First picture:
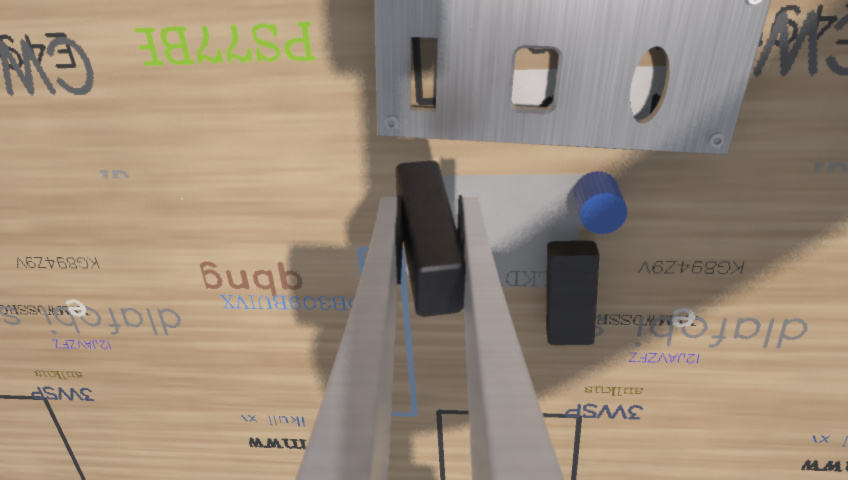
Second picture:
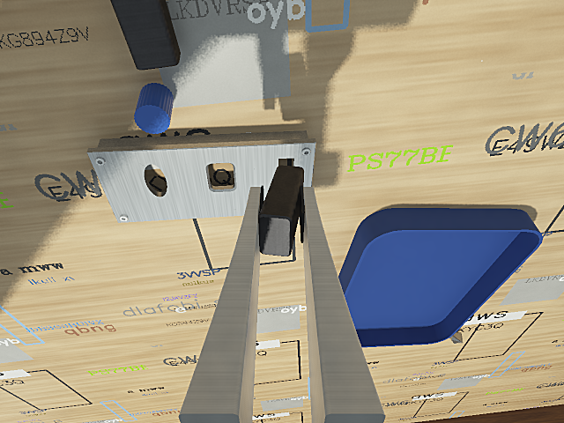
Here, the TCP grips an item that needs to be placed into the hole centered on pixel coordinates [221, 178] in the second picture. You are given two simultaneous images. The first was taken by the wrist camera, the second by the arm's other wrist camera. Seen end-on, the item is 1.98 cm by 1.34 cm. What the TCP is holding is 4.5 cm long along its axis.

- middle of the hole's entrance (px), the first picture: (534, 80)
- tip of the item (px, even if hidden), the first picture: (417, 185)
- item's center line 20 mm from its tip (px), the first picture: (426, 229)
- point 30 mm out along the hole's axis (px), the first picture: (540, 107)
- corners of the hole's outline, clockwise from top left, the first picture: (516, 48), (560, 50), (552, 111), (510, 109)
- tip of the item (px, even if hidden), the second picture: (290, 183)
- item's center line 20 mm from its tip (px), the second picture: (283, 204)
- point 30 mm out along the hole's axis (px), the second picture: (221, 216)
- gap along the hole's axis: 34.1 mm
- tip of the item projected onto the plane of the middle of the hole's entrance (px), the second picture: (283, 140)
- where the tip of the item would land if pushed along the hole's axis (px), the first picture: (428, 146)

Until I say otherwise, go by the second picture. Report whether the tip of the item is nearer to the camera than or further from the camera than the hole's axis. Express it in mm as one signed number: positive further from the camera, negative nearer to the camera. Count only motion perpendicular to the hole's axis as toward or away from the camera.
-24.9

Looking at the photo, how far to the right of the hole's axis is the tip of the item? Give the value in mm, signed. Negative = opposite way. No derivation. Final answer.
36.1

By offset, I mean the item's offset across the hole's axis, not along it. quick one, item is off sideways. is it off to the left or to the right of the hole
to the right

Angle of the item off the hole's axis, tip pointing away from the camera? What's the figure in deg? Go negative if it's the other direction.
16

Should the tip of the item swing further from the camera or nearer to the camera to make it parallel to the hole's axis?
nearer

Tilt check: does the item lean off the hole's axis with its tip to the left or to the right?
right

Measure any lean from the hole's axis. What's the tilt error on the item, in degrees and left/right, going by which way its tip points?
14° right

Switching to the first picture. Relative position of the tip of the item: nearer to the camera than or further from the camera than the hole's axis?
further

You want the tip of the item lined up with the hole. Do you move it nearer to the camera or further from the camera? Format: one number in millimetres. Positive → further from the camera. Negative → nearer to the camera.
-26.2
